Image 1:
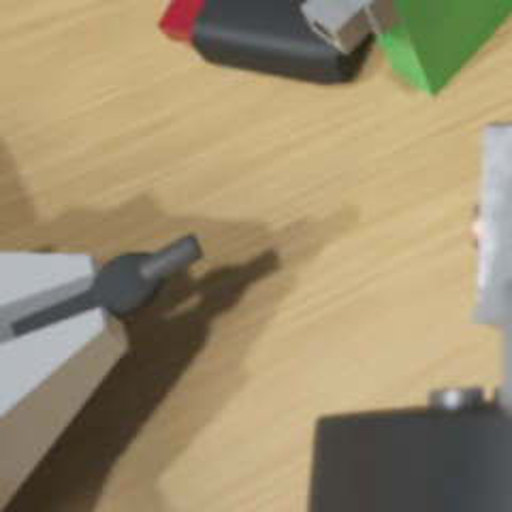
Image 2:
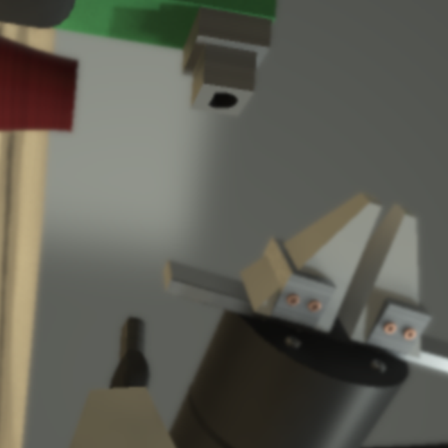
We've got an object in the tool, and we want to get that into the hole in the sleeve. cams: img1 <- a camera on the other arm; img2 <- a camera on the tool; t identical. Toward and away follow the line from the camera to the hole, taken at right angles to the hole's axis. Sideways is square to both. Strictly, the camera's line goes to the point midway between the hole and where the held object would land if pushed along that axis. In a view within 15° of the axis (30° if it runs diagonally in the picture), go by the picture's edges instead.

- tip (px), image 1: (197, 244)
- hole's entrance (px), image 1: (323, 31)
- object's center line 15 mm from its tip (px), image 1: (120, 288)
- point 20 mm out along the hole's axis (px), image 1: (250, 101)
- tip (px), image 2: (132, 323)
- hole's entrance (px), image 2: (221, 100)
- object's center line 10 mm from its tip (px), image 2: (129, 367)
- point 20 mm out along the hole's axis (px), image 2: (215, 198)
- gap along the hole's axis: 45.3 mm
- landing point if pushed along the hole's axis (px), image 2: (148, 108)
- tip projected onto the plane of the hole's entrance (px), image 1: (363, 77)
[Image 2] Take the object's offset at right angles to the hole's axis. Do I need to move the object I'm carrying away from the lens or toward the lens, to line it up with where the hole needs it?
I need to move it toward the lens.
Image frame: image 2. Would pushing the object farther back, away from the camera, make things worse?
Yes
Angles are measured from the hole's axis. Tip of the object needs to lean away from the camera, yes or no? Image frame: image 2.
No
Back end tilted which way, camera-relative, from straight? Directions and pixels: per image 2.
Toward the camera.
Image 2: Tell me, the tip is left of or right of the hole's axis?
left
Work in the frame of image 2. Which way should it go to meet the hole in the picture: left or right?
Right
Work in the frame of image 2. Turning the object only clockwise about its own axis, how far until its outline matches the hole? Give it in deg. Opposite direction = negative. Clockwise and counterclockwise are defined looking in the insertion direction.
-8
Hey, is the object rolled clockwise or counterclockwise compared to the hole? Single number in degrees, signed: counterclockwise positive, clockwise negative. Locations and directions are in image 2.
-8
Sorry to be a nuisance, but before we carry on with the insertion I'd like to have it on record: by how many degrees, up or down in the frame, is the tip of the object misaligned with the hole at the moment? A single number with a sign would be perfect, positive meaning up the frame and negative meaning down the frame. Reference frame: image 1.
-18°
